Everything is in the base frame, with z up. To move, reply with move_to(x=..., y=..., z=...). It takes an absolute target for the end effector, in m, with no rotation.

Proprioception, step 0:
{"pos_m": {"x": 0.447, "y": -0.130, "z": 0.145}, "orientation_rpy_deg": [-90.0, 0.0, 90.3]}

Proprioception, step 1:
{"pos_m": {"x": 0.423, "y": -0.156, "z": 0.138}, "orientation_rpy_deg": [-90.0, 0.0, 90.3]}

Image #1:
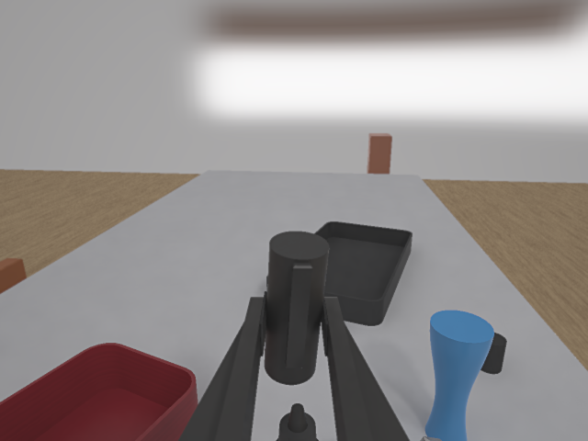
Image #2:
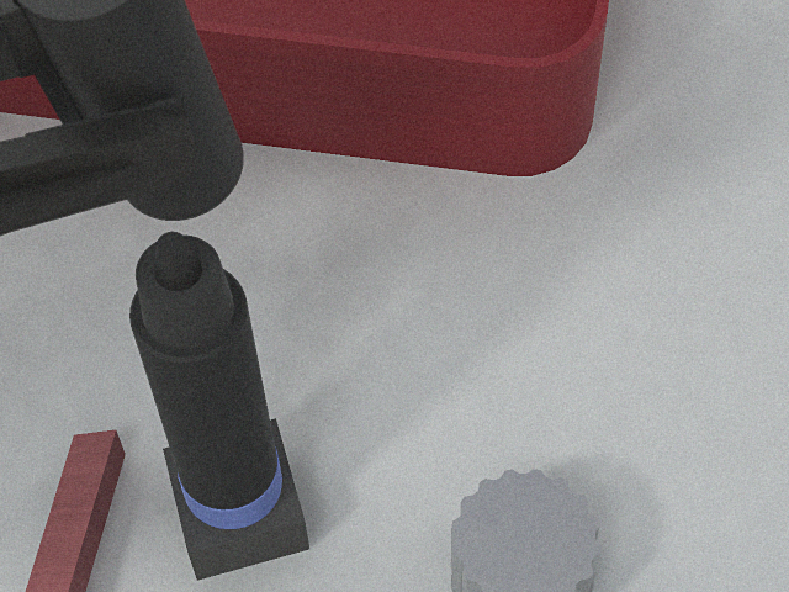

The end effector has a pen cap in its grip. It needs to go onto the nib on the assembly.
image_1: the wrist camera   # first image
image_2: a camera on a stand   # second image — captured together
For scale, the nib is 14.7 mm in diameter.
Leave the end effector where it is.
move_to(x=0.423, y=-0.156, z=0.138)

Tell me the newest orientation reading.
[-90.0, 0.0, 90.3]

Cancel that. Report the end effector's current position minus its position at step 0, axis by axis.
{"x": -0.024, "y": -0.026, "z": -0.007}

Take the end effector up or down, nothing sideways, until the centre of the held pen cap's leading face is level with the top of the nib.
move_to(x=0.423, y=-0.156, z=0.123)
